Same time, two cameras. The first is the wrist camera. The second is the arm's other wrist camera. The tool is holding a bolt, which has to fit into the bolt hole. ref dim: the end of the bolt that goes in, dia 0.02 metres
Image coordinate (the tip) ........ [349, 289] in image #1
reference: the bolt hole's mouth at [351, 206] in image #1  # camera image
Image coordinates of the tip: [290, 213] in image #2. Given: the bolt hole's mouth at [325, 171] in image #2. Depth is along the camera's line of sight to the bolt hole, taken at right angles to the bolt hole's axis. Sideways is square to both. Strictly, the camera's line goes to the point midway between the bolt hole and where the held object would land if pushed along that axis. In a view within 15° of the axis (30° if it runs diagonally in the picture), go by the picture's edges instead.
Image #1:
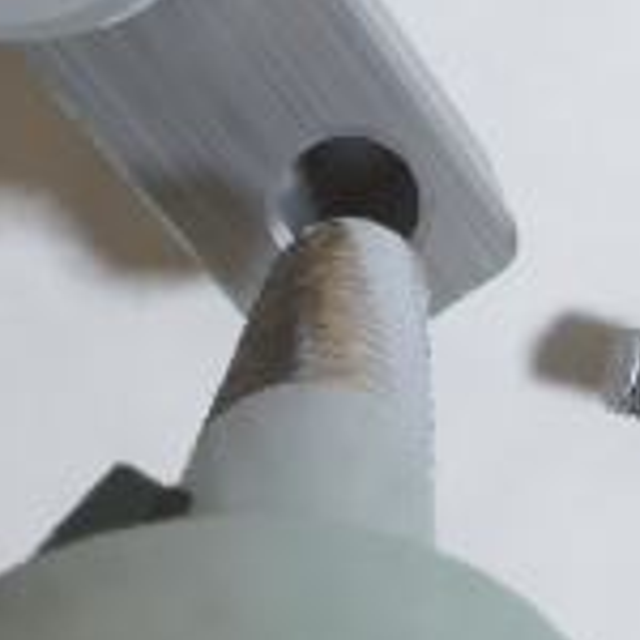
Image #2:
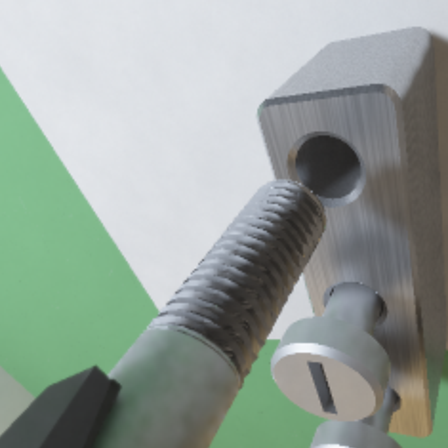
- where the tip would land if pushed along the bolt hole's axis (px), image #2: [326, 160]

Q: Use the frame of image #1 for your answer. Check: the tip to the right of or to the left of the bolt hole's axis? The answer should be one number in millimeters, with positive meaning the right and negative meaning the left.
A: +1.0

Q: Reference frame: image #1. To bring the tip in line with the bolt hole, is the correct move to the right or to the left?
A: left
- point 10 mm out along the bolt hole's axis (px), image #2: [314, 187]
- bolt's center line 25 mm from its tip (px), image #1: [335, 368]
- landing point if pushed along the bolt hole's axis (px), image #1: [360, 228]

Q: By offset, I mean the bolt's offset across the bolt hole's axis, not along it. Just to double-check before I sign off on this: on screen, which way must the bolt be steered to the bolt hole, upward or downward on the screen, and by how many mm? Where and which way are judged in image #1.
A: Upward, 3.7 mm
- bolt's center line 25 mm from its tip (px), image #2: [249, 275]

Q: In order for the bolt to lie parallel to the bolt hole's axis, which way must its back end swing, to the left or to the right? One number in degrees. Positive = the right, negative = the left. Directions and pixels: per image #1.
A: 0
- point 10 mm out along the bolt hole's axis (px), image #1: [347, 222]
